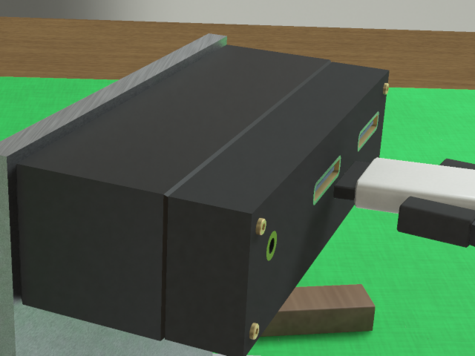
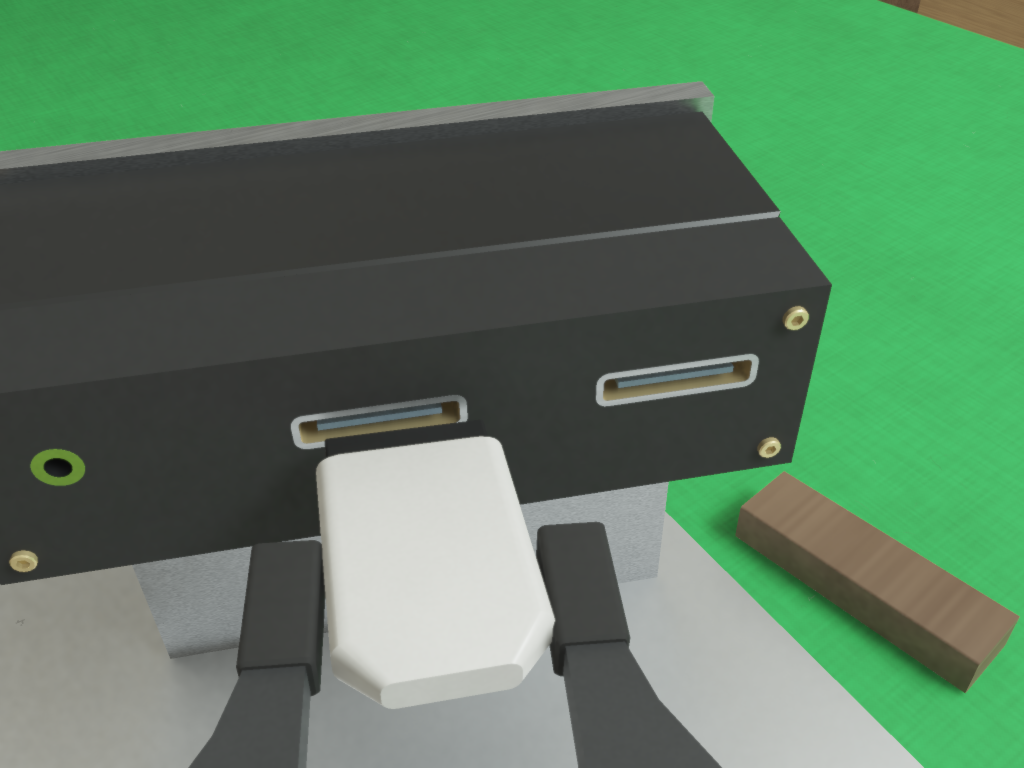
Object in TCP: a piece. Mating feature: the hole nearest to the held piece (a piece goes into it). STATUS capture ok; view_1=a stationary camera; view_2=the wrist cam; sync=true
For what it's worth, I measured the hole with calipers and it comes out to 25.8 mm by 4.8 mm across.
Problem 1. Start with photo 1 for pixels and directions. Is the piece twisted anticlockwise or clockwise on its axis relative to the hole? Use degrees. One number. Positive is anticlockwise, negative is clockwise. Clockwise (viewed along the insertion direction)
-2.1
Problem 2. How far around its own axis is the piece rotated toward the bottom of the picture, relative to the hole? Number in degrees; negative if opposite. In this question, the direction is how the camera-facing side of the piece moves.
-2.1
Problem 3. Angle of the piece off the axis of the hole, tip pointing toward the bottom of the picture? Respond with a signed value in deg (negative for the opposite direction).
3.0
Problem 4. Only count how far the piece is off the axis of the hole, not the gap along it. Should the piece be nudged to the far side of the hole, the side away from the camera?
No
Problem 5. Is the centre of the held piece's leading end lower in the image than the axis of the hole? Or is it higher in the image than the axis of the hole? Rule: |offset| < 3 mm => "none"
none
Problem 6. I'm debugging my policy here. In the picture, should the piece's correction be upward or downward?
Downward
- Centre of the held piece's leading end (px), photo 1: (344, 178)
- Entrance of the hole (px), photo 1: (327, 179)
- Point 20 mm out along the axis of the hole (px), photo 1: (392, 191)
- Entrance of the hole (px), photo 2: (380, 422)
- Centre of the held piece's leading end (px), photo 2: (405, 437)
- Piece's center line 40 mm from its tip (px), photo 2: (443, 636)
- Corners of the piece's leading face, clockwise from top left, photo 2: (323, 437), (483, 418), (483, 437), (326, 457)
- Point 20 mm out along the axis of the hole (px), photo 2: (393, 512)
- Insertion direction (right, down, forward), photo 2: [-0.19, -0.63, 0.75]
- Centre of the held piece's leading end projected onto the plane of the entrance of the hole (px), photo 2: (402, 419)
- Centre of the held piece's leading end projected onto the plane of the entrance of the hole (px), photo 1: (330, 176)
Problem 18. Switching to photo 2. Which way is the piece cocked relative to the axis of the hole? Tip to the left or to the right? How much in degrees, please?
Left, 1.0°
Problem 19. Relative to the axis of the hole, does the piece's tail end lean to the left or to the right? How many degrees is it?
Right, 1.0°
